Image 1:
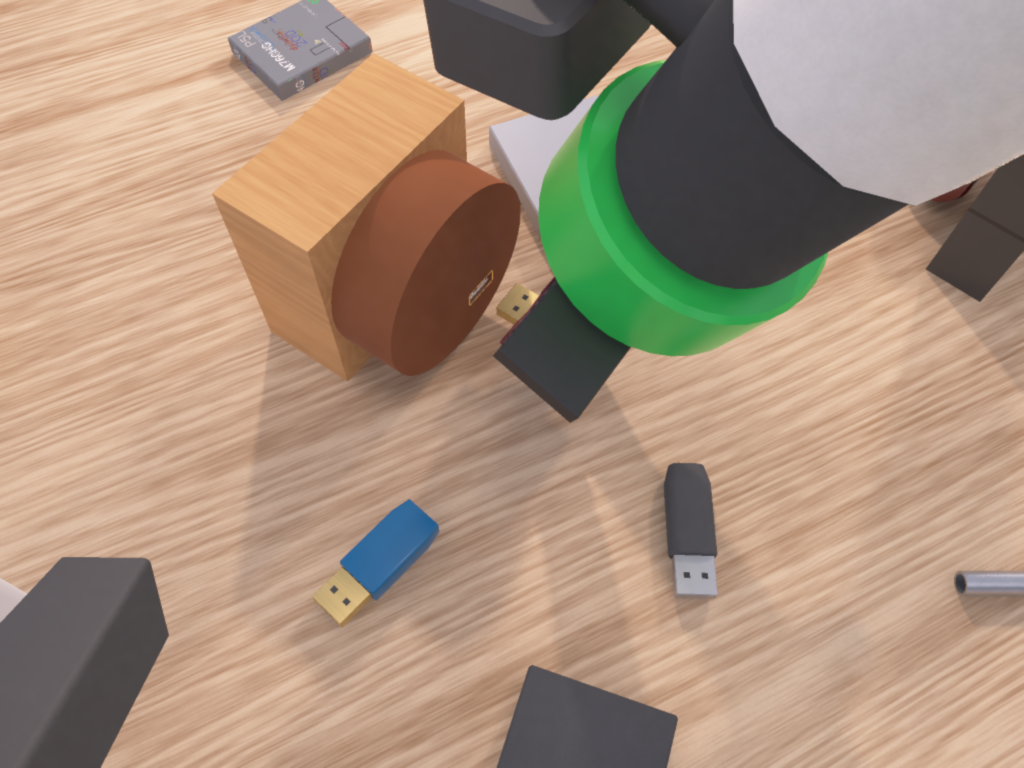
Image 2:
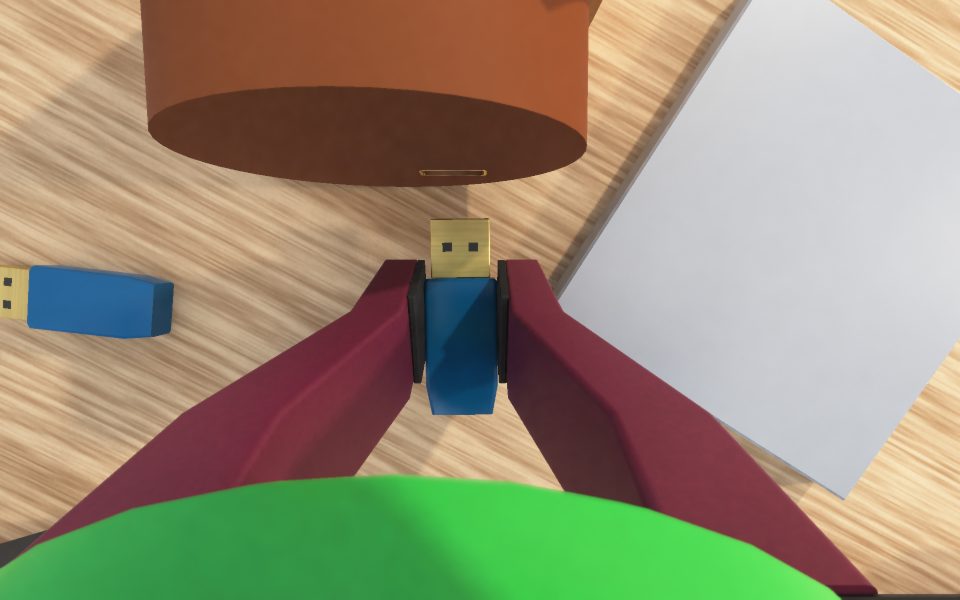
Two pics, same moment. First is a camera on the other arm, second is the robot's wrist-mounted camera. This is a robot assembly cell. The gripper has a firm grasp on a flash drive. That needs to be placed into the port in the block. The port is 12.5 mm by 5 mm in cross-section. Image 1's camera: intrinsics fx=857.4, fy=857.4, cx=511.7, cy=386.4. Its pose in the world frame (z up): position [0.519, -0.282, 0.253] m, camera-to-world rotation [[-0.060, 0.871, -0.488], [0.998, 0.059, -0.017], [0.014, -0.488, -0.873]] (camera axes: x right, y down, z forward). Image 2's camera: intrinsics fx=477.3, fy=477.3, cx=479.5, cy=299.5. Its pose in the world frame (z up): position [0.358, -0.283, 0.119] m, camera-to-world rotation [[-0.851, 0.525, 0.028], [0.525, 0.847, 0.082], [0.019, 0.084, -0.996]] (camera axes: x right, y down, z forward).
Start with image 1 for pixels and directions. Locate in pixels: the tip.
(506, 298)

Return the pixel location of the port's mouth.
(480, 287)

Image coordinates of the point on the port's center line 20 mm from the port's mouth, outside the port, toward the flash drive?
(530, 316)

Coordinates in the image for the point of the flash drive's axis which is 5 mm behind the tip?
(518, 305)

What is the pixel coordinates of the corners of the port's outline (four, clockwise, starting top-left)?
(491, 270), (491, 279), (470, 304), (469, 296)

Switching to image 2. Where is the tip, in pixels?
(460, 219)

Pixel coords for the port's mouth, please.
(453, 172)

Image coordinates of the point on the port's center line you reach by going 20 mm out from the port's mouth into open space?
(454, 271)

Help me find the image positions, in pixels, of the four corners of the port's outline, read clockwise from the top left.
(421, 170), (484, 170), (483, 175), (423, 175)

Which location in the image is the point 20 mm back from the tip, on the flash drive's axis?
(461, 316)

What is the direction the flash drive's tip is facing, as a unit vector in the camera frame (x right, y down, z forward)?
[-0.01, -1.00, -0.09]

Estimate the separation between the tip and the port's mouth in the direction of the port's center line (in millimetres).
9.3 mm

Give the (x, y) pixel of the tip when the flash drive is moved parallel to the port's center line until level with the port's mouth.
(459, 172)

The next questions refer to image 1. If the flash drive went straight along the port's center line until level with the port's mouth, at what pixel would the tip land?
(483, 285)

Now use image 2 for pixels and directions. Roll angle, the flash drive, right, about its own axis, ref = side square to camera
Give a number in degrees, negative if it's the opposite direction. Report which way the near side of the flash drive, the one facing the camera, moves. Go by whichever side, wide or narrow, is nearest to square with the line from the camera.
-2

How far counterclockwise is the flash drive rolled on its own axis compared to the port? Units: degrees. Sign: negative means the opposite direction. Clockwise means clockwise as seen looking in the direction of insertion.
+1
